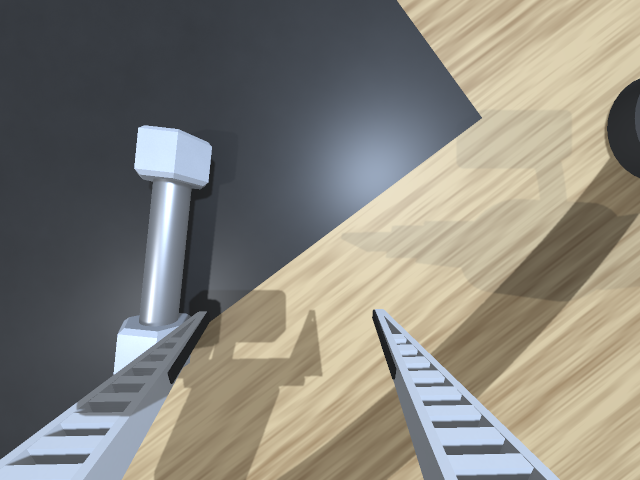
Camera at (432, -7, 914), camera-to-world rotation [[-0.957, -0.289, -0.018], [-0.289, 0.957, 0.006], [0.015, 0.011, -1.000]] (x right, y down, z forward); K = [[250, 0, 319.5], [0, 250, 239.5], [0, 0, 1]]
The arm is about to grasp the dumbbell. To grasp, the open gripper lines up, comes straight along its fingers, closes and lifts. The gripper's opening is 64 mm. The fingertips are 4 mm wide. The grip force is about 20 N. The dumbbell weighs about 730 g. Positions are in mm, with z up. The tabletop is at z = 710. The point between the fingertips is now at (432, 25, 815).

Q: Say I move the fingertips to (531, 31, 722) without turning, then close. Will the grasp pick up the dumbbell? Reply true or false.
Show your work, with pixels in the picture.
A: Open fingertips: (134, 248) and (218, 247)
Their height above the table: 12 mm
Way in: clear.
The fingers overlap it by 24 mm from their tips.
Width at the pads: 24 mm
Once gripped, the pads press on it about 5° from head-on.
Weight: about 730 g
Center of mass: (166, 251)
The pads can hold that.
Answer: true
